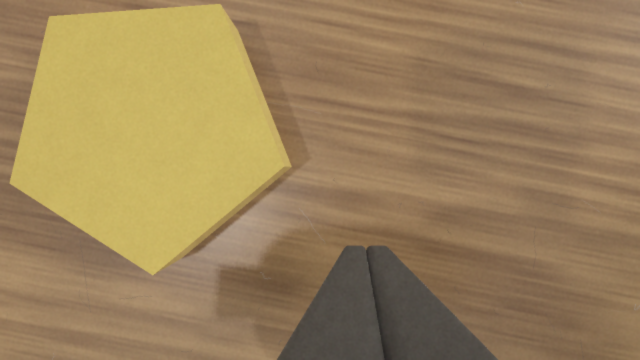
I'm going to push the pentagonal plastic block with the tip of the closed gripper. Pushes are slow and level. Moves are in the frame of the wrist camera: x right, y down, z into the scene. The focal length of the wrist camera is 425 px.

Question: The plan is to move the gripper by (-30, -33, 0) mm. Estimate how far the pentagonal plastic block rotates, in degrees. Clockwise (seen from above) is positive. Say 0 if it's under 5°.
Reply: -12

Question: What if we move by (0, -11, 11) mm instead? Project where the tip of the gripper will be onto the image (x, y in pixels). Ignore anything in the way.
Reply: (361, 211)

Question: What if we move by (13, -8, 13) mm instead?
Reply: (401, 220)
